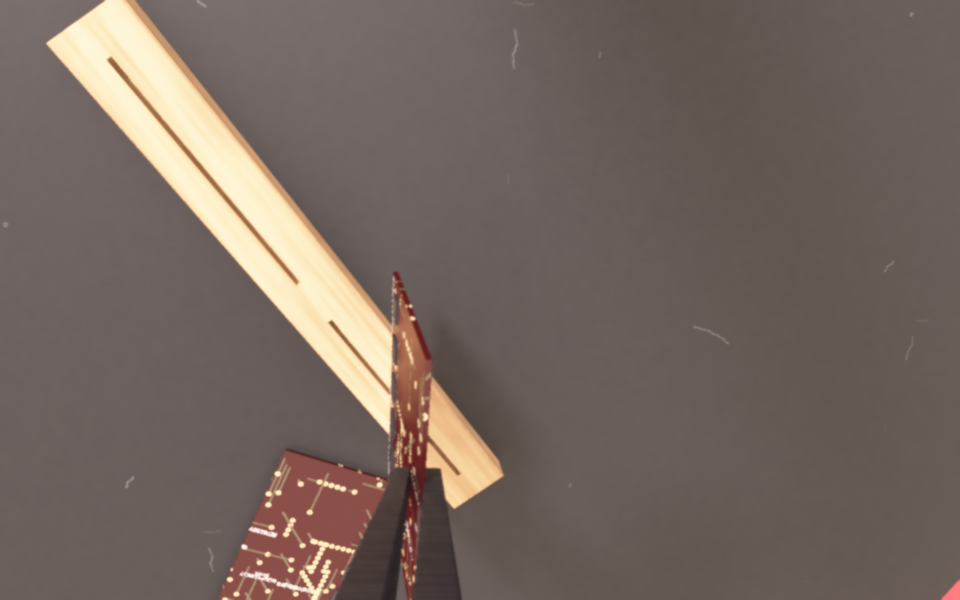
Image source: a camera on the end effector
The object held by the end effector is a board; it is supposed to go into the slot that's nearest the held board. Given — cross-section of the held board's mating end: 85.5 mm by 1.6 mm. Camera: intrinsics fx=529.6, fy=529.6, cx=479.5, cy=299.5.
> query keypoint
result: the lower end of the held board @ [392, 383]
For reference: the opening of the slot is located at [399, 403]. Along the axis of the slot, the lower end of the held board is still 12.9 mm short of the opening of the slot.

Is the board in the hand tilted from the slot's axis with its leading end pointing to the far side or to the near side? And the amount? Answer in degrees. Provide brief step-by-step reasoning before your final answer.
Leading end at [392, 383]
50 mm back along its center line: [413, 476]
If it were straight, that would be at [396, 467]
The difference has a component of 12.0 px to the far side
At about 3.12 px/mm, that's 12.0 / 3.12 = 3.8 mm
Its tail end leans asin(3.8 / 50) = 4° that way, so its leading end points to the near side
So: near side, 4 degrees

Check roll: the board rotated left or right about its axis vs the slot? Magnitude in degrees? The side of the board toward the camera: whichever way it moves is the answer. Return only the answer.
right, 37 degrees

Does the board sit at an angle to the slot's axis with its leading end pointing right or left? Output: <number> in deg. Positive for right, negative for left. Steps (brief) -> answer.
Leading end at [392, 383]
50 mm back along its center line: [413, 476]
If it were straight, that would be at [396, 467]
The difference has a component of 16.4 px right
At about 3.71 px/mm, that's 16.4 / 3.71 = 4.4 mm
Its tail end leans asin(4.4 / 50) = 5° that way, so its leading end points left
So: -5

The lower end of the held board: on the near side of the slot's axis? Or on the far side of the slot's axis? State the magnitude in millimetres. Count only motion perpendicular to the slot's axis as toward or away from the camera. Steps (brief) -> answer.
Leading end at [392, 383], slot at [399, 403]
Gap along the axis ≈ 12.9 mm
Pushed straight in, it lands at [391, 368]
Its miss has a component of 35.4 px to the near side
Scale that way ≈ 2.33 px/mm
Offset = 35.4 / 2.33 = 15.2 mm
So: near side, 15.2 mm

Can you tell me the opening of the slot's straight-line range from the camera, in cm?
21.4 cm
